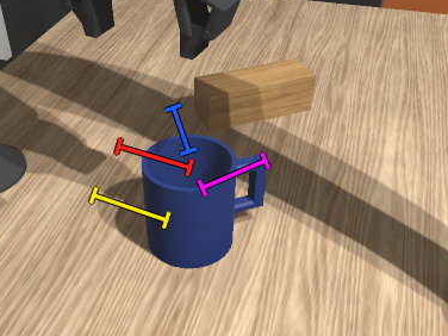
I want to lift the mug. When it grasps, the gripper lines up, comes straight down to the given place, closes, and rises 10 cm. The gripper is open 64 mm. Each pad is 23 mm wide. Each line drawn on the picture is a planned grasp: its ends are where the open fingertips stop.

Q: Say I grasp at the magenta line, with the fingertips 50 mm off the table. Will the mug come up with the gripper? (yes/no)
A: yes
